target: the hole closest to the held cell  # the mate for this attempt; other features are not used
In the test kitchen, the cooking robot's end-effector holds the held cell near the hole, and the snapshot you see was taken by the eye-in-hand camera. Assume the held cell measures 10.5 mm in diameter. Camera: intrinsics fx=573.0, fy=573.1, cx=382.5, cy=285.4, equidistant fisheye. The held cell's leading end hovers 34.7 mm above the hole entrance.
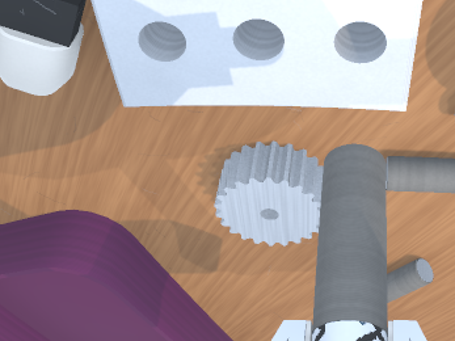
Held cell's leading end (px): [354, 163]
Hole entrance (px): [360, 43]
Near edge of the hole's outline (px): [361, 21]
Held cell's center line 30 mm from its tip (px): [350, 324]
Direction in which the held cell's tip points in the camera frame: [-0.01, -0.87, 0.50]
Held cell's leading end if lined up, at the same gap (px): [354, 163]
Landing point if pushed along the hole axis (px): [360, 43]
